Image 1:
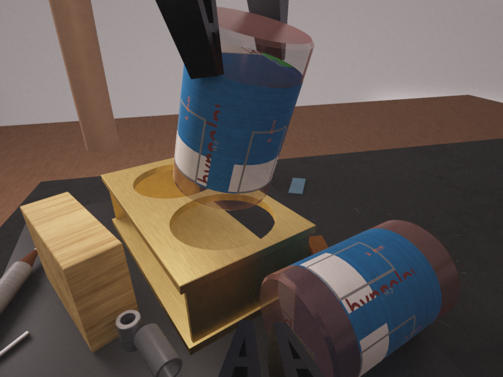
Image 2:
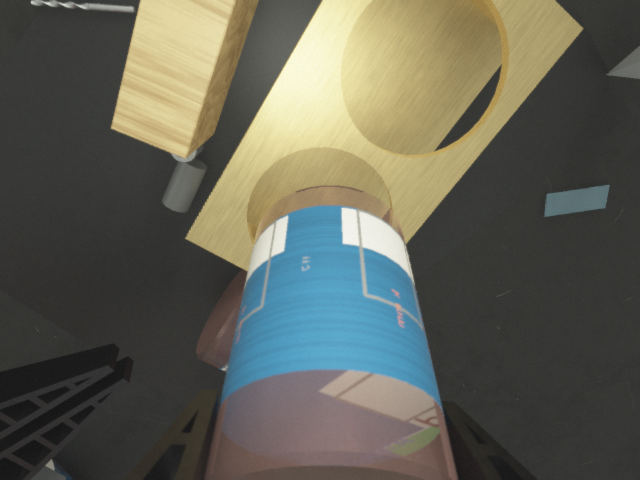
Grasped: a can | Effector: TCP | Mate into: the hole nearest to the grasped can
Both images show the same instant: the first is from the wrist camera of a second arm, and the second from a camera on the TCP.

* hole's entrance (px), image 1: (222, 217)
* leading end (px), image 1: (221, 180)
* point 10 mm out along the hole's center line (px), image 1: (222, 205)
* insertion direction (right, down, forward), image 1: [0.02, 0.89, 0.45]
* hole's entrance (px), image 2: (320, 220)
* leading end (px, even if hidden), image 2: (329, 243)
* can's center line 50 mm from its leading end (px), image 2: (329, 341)
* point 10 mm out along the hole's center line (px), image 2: (321, 228)
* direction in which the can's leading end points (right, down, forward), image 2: [0.02, -0.67, 0.75]
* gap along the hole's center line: 2.83 cm
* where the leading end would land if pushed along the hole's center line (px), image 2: (324, 219)
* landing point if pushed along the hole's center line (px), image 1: (223, 216)
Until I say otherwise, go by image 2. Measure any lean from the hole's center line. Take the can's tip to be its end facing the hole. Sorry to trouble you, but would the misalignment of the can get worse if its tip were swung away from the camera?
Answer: No
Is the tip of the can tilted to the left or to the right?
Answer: The tip is tilted to the right.
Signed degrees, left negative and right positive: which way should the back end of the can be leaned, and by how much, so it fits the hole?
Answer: +7°
